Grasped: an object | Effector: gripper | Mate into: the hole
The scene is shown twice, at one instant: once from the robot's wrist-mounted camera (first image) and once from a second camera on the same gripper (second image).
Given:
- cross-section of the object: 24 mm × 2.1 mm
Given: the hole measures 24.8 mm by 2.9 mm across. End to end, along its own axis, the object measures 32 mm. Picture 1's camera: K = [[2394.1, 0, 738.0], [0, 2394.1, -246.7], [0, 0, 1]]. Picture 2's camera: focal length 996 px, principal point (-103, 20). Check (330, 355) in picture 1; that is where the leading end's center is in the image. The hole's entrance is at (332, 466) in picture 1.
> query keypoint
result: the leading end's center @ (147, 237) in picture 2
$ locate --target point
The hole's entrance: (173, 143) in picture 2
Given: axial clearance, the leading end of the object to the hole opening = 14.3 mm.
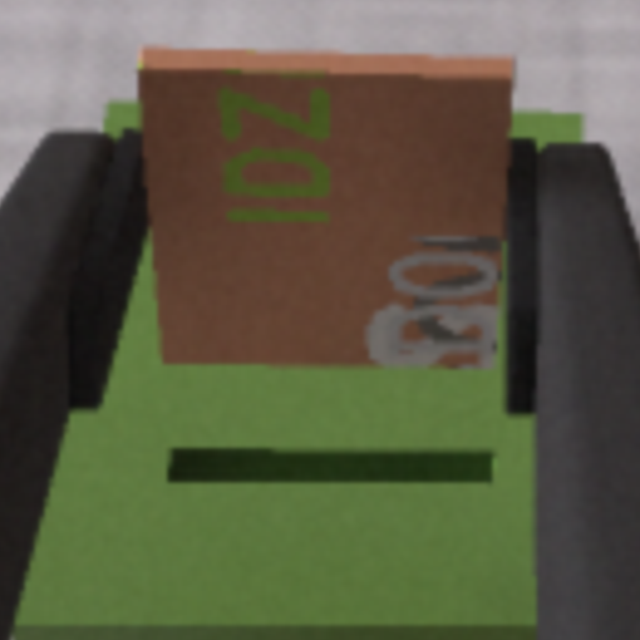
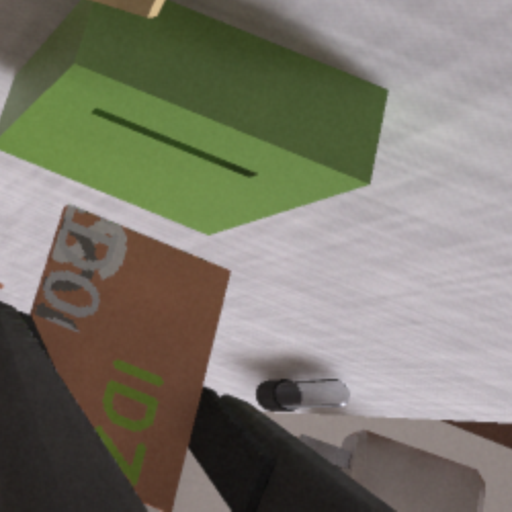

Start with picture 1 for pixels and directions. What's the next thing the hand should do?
It's lined up and straight, so slide it straight in.
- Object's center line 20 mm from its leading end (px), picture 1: (329, 181)
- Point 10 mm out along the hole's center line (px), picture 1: (331, 390)
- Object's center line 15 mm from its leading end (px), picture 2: (117, 344)
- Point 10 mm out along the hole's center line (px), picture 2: (155, 208)
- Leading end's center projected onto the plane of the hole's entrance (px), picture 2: (173, 143)
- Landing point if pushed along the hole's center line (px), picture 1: (332, 465)
